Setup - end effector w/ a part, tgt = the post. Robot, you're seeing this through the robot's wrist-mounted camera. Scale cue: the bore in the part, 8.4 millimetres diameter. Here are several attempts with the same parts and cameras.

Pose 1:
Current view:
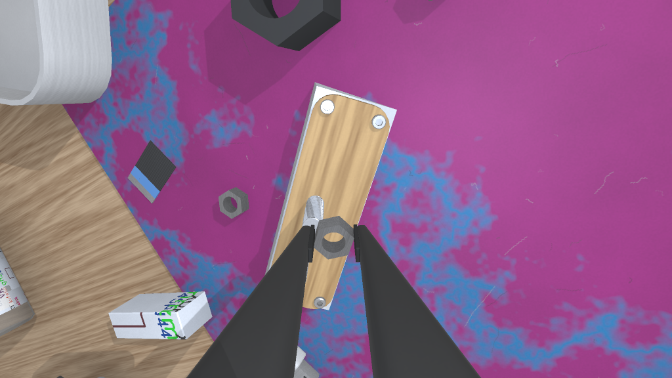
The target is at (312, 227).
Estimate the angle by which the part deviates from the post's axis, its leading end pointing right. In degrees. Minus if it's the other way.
-1
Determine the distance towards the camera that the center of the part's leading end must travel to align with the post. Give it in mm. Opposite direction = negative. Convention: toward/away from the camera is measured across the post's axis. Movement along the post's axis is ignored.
-1.7
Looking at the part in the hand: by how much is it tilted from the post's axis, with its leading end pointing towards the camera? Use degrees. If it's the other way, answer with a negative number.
5

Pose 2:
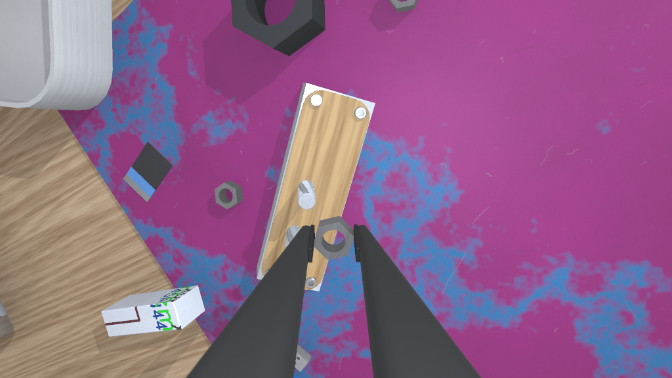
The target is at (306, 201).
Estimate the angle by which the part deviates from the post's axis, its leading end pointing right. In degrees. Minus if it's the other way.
7
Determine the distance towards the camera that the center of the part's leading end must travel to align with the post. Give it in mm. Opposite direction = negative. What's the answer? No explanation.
4.7
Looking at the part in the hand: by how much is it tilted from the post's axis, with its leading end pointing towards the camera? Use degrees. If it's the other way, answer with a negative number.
-1
